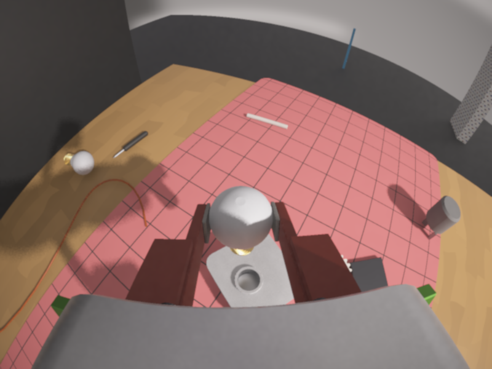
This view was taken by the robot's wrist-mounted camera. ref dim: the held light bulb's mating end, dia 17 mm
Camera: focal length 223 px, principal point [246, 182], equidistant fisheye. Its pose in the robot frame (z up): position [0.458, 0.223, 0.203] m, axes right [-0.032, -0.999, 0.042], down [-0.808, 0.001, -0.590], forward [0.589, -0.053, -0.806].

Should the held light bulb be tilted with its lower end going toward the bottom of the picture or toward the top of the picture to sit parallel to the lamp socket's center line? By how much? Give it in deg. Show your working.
Lower end at [241, 243]
50 mm back along its center line: [240, 203]
If it were straight, that would be at [244, 203]
The difference has a component of 0.1 px toward the top of the picture
At about 1.95 px/mm, that's 0.1 / 1.95 = 0.1 mm
Its rear end leans asin(0.1 / 50) = 0° that way
Final answer: 0 degrees

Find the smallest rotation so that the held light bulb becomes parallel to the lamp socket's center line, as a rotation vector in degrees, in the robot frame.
[2, 0, 0]

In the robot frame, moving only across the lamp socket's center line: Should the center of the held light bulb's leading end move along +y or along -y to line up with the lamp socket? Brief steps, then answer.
Move right ≈ 6.9 mm, along [-0.03, -1.00, 0.00]
Move toward the bottom of the picture ≈ 14.6 mm, along [-1.00, 0.03, 0.00]
y: 6.9 × -1.0 + 14.6 × 0.03 = -6.5 mm
Final answer: -y

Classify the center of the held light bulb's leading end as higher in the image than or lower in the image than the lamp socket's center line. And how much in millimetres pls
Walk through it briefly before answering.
Lower end at [241, 243], lamp socket at [248, 279]
Gap along the axis ≈ 45.2 mm
Pushed straight in, it lands at [240, 262]
Its miss has a component of 17.1 px toward the top of the picture
Scale that way ≈ 1.17 px/mm
Offset = 17.1 / 1.17 = 14.6 mm
Final answer: 14.6 mm higher

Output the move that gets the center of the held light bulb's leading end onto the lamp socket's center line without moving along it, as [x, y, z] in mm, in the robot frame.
[-14.8, -6.4, 0.0]

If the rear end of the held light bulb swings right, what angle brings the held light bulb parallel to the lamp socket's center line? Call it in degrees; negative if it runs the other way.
2

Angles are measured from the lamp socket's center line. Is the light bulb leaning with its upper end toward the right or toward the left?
Its upper end is leaning toward the left.

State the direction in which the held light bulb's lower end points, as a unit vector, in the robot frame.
[0.00, -0.04, -1.00]

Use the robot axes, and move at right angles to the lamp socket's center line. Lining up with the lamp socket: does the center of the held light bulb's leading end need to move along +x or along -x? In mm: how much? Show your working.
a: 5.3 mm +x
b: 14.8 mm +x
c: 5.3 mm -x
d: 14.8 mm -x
Move right ≈ 6.9 mm, along [-0.03, -1.00, 0.00]
Move toward the bottom of the picture ≈ 14.6 mm, along [-1.00, 0.03, 0.00]
x: 6.9 × -0.03 + 14.6 × -1.0 = -14.8 mm
Final answer: d

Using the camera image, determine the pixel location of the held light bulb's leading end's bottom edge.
[241, 255]

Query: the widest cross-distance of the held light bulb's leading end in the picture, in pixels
24

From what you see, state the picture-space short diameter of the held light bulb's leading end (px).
22

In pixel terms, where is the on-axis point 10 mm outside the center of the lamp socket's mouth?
[249, 277]

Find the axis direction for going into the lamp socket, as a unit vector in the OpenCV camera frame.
[-0.04, 0.59, 0.81]

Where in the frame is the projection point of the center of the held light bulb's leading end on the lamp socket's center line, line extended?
[252, 265]
